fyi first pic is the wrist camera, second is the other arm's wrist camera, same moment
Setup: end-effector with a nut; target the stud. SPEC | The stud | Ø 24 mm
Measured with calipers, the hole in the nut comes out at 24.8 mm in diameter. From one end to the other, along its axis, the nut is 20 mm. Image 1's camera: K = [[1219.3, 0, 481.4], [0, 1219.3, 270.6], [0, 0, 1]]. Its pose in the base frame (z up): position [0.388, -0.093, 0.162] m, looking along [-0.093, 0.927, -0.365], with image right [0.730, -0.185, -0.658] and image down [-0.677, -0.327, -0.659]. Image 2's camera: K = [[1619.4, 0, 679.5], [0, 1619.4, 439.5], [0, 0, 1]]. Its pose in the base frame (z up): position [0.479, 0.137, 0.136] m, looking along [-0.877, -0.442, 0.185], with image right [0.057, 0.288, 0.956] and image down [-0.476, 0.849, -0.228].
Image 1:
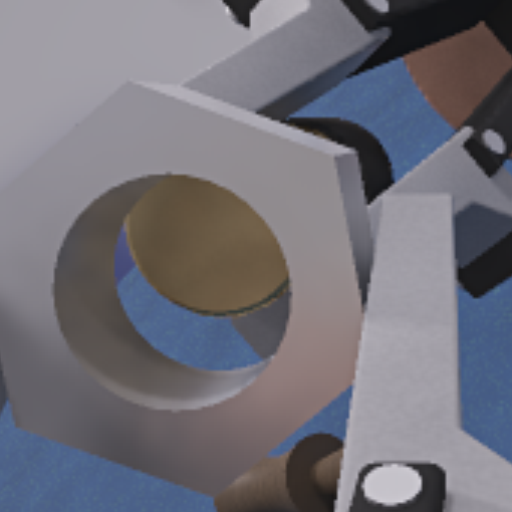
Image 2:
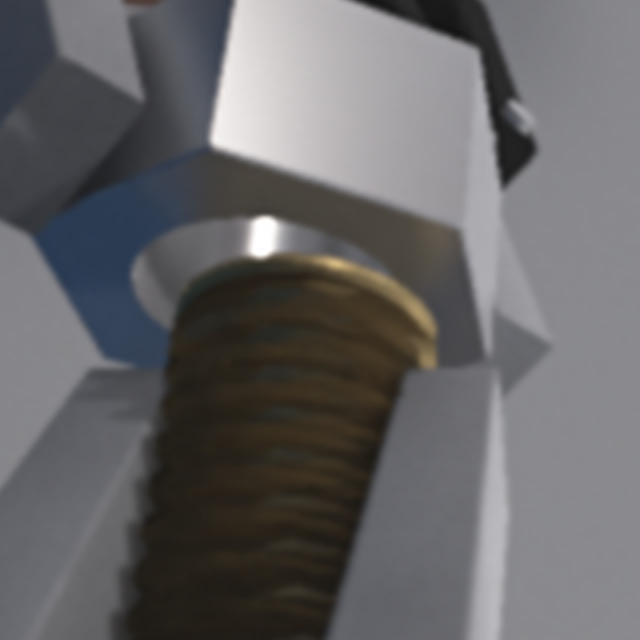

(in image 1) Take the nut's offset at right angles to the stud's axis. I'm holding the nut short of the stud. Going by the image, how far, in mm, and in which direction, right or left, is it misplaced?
0.9 mm, right
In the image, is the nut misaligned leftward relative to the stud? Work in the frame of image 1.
No
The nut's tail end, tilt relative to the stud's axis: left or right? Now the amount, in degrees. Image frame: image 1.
0 degrees
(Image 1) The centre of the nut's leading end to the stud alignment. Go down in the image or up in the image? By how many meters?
Up, 0.0051 m
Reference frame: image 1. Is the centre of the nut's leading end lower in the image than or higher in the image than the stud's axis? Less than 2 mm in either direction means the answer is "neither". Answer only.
Lower
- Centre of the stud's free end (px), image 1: (216, 224)
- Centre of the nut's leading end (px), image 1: (216, 269)
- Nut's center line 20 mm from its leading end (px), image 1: (173, 293)
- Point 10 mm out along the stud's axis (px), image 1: (196, 231)
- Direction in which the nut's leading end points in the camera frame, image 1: [0.01, -0.12, 0.99]
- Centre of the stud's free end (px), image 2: (309, 321)
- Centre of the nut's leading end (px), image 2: (271, 298)
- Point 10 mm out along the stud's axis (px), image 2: (320, 231)
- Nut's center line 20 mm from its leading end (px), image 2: (295, 129)
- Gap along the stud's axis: 0.0042 m
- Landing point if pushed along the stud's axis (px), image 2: (265, 336)
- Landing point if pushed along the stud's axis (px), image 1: (224, 265)
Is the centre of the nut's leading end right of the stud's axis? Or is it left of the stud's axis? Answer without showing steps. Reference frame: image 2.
Left
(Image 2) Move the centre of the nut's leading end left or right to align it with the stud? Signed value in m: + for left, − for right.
-0.0036
